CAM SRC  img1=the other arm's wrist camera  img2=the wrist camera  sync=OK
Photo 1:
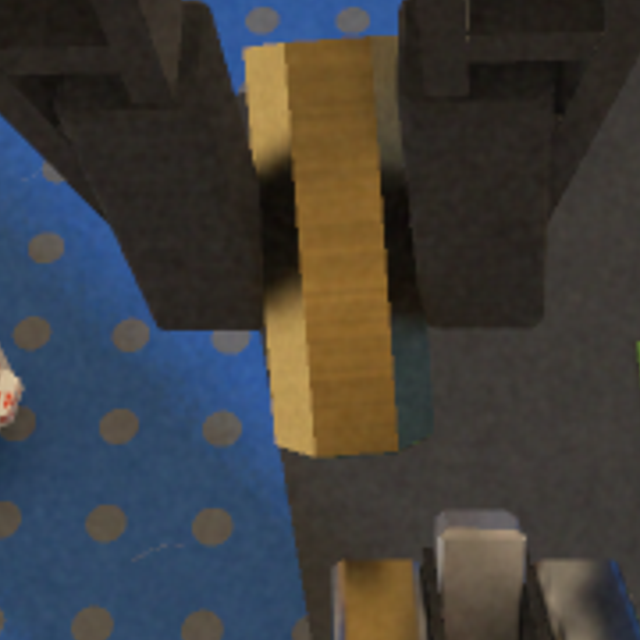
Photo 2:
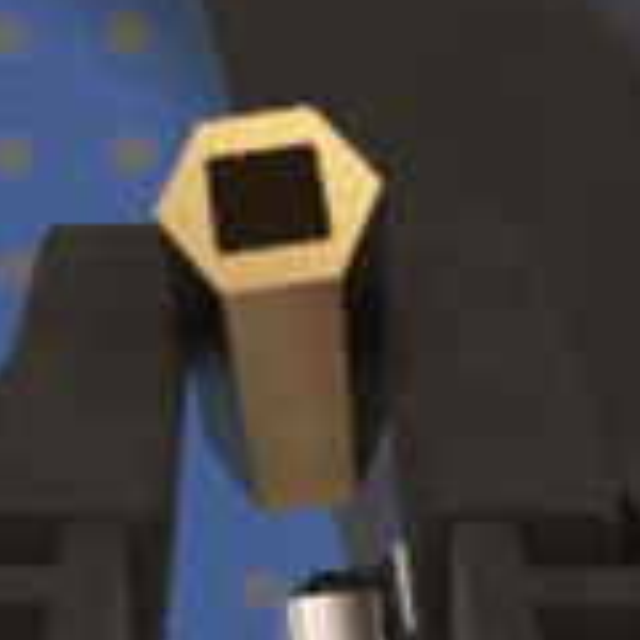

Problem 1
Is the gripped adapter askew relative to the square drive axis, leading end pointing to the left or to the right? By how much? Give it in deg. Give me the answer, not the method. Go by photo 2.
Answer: right, 4°
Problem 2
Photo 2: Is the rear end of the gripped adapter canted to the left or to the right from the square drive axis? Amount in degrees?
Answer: left, 4°
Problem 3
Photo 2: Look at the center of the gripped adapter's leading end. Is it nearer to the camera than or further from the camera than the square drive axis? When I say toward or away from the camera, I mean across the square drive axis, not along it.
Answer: further
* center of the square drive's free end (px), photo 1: (479, 519)
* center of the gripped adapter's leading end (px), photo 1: (355, 442)
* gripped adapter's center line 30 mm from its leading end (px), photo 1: (328, 71)
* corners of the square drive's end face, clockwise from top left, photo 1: (442, 510), (510, 510), (517, 529), (446, 528)
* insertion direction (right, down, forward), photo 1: [0.00, 0.99, 0.16]
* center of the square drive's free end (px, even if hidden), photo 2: (447, 577)
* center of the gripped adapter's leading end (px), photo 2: (297, 434)
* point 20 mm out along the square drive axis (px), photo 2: (477, 459)
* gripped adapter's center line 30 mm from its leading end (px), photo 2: (270, 218)
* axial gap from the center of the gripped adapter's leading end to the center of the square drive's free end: 4 mm
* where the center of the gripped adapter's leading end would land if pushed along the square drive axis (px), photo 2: (296, 456)
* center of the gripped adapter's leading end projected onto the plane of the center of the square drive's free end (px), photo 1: (354, 487)
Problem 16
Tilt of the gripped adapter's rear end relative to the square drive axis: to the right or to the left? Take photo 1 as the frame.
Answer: left
